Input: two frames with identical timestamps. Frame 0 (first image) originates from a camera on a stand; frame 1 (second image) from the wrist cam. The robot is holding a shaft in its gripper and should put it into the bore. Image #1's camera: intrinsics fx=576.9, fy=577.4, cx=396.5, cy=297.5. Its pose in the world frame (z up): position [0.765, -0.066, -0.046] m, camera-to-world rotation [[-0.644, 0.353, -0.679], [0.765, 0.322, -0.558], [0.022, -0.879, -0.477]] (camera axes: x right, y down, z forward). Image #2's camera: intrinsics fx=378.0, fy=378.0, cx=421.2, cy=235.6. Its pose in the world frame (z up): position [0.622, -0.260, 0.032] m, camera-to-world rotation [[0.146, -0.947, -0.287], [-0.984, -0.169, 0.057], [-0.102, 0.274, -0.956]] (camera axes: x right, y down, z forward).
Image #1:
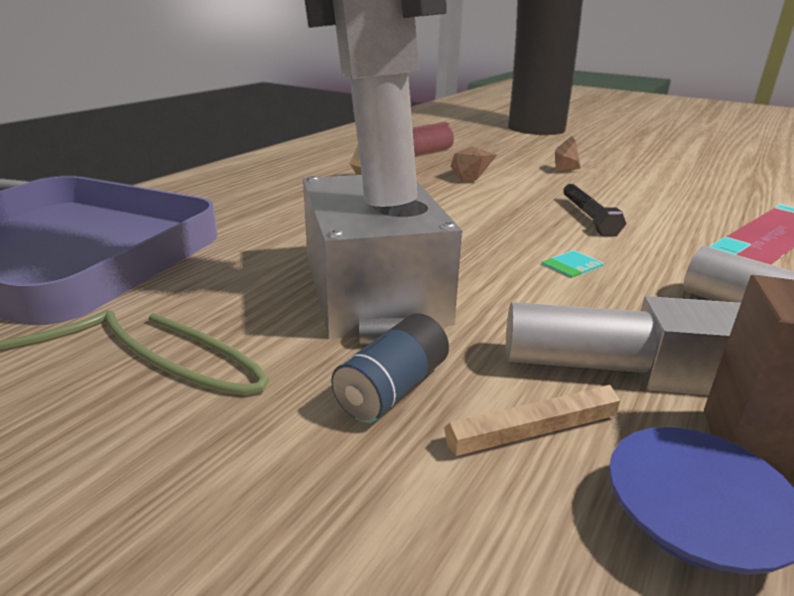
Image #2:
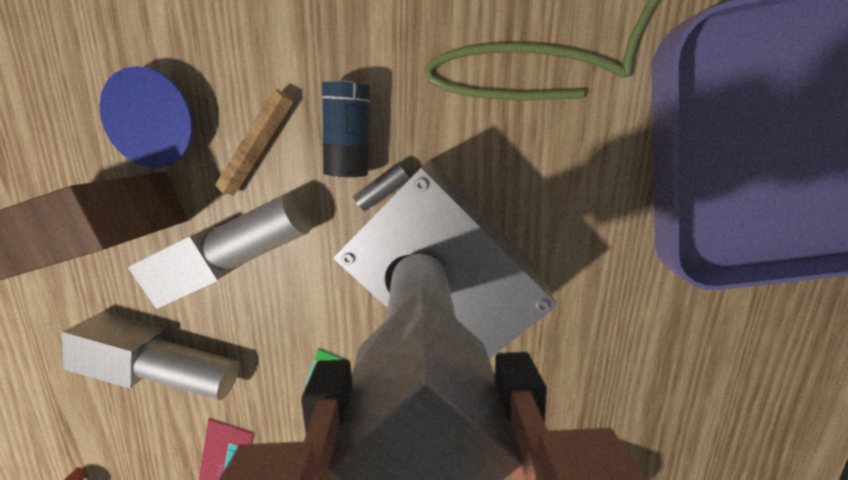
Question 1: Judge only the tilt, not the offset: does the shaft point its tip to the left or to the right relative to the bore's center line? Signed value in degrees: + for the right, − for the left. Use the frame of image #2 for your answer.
-6.4

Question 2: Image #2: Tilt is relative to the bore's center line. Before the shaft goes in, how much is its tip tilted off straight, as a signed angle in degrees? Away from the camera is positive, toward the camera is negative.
+3.0°

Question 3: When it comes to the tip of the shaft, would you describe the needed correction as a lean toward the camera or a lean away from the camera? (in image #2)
Toward

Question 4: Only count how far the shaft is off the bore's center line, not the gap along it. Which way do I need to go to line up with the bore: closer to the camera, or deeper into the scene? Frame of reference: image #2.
Deeper into the scene.
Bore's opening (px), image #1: (400, 207)
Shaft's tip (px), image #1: (391, 198)
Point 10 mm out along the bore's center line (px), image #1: (401, 188)
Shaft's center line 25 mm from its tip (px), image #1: (386, 149)
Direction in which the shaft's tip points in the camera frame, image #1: [0.09, 0.90, 0.43]
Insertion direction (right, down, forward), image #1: [-0.02, 0.88, 0.48]
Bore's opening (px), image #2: (411, 280)
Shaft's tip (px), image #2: (419, 280)
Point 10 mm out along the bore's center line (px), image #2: (408, 288)
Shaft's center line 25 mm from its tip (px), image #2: (420, 301)
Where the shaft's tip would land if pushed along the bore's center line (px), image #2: (420, 276)
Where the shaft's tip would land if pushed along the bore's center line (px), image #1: (391, 206)
